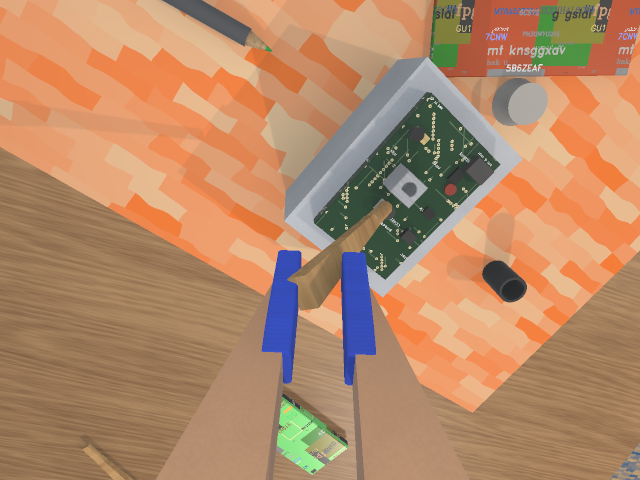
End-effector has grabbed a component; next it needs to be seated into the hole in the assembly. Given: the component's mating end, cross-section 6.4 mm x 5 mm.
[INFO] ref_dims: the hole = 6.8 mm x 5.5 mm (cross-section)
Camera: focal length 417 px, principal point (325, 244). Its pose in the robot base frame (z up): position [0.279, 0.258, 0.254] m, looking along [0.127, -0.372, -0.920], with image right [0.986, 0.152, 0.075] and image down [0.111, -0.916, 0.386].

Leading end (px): (385, 207)
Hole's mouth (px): (409, 190)
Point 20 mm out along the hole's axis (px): (422, 203)
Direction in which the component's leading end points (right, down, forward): [0.41, -0.38, 0.83]
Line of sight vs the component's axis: 24.9 deg
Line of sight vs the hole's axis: 21.8 deg
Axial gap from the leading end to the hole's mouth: 0.17 cm
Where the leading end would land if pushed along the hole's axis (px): (384, 206)
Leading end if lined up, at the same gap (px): (410, 191)
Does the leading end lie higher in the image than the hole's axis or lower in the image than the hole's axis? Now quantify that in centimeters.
Lower, 0.72 cm
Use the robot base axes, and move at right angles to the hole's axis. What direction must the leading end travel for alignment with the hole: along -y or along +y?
+y
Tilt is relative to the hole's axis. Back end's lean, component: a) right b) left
b
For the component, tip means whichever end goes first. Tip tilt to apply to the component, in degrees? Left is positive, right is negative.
+28.8°
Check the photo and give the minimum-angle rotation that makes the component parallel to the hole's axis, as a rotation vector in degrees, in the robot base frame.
[-6, 28, 0]
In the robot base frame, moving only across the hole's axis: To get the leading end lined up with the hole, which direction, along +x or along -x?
+x
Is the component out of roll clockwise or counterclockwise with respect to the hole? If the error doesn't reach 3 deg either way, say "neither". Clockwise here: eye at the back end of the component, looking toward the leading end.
Clockwise
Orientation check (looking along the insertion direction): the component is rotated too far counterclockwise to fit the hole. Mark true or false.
False
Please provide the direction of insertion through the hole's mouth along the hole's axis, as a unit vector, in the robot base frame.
[0.00, 0.00, -1.00]
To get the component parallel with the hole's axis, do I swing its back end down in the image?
No
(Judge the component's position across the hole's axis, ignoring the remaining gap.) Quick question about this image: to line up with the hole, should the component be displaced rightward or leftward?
It should be displaced rightward.
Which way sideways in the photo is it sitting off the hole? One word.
left
